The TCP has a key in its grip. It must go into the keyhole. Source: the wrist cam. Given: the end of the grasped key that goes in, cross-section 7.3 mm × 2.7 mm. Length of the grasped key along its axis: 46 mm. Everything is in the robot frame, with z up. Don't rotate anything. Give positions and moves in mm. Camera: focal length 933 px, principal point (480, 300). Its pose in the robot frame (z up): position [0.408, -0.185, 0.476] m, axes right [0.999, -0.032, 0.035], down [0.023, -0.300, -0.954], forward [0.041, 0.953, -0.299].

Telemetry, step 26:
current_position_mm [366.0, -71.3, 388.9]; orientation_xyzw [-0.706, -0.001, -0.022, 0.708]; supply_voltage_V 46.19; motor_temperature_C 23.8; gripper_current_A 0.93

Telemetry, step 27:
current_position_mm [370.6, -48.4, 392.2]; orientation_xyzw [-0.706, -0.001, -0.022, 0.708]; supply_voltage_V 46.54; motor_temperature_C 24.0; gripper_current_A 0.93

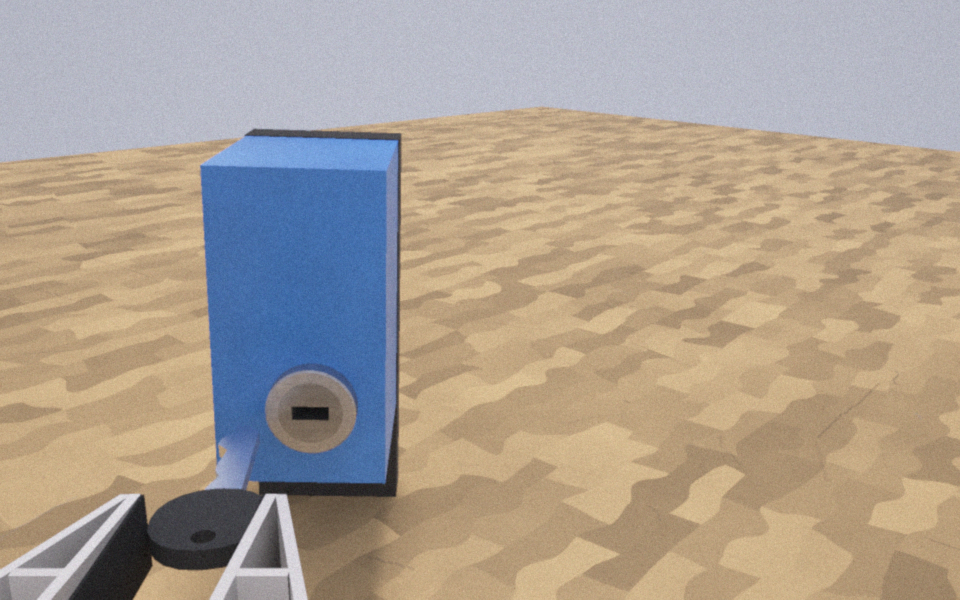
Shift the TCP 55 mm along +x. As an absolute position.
[425.6, -48.4, 392.2]
